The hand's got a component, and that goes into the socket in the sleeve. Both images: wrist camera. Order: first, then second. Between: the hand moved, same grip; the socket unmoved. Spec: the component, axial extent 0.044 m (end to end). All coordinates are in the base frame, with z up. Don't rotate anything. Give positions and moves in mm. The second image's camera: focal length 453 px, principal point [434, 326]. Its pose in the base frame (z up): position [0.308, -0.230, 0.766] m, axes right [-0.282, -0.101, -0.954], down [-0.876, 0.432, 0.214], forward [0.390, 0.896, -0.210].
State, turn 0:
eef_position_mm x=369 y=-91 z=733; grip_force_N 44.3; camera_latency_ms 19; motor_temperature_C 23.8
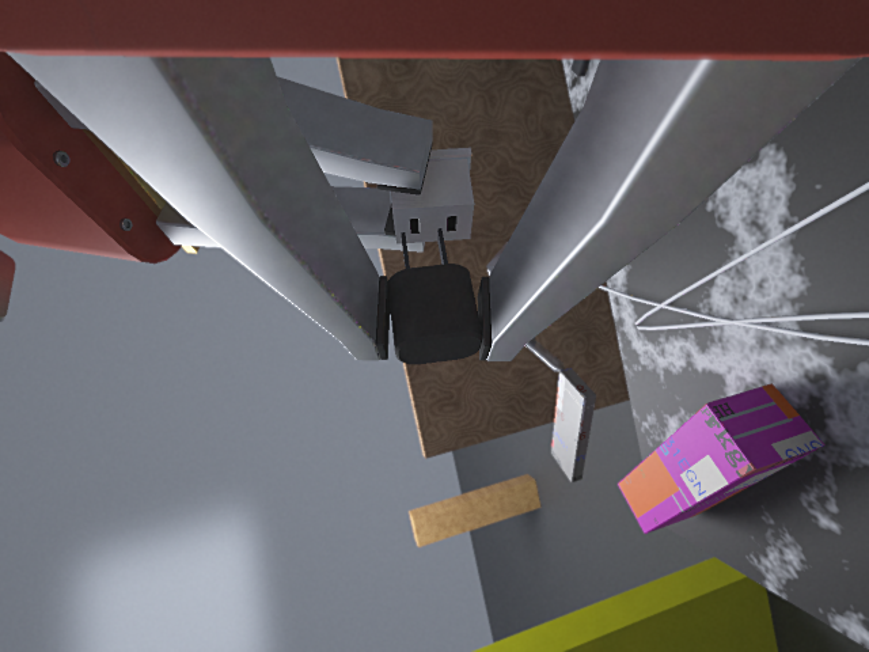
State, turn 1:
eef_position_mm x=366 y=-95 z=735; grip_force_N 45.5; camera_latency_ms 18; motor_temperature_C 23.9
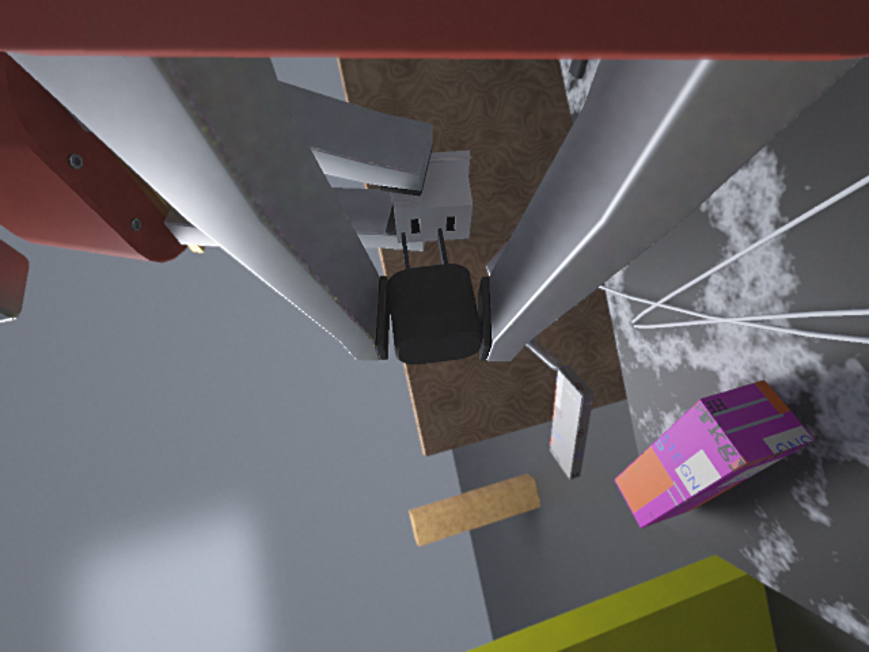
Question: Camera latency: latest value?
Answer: 18 ms

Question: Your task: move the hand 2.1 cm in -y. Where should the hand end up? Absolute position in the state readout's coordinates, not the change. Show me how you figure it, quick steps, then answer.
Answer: Now at x=366 y=-95 z=735
Move by x=0 y=-21 z=0
x: 366 + 0 = 366
y: -95 - 21 = -116
z: 735 + 0 = 735
Answer: x=366 y=-116 z=735

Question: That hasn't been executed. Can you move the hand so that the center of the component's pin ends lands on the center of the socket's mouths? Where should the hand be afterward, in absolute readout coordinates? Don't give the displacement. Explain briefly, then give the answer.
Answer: Now at x=366 y=-95 z=735
Move by x=4 y=1 z=-6
x: 366 + 4 = 370
y: -95 + 1 = -94
z: 735 - 6 = 729
Answer: x=370 y=-94 z=729

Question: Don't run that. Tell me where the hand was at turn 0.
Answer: x=369 y=-91 z=733
